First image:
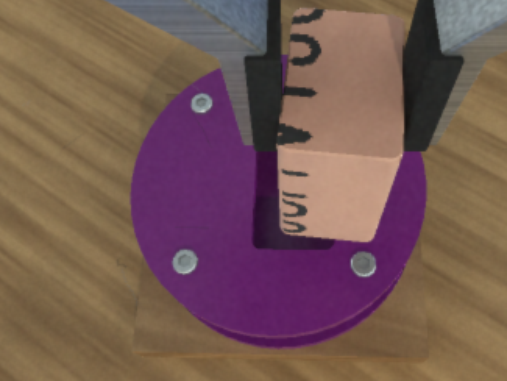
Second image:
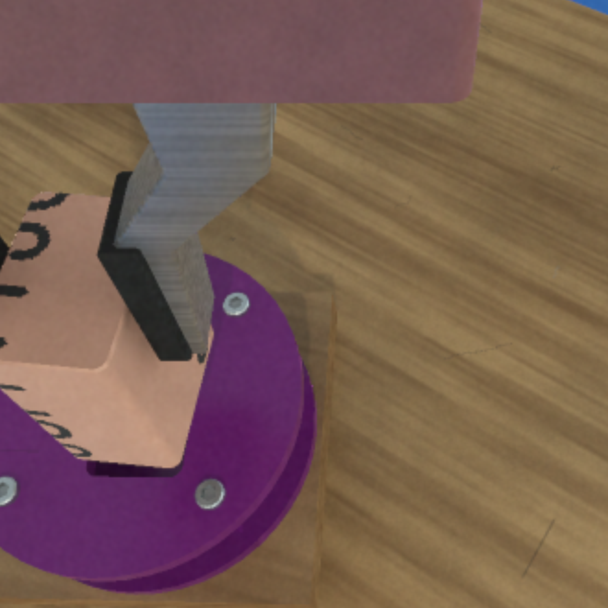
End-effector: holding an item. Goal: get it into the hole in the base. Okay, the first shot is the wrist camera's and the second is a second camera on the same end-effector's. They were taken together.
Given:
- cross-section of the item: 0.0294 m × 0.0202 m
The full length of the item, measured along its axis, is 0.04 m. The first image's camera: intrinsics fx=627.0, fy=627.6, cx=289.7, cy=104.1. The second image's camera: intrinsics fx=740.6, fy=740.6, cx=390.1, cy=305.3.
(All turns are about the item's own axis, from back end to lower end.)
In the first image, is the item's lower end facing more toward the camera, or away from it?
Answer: away

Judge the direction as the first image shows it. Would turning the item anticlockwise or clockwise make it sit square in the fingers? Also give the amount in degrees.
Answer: 6° anticlockwise
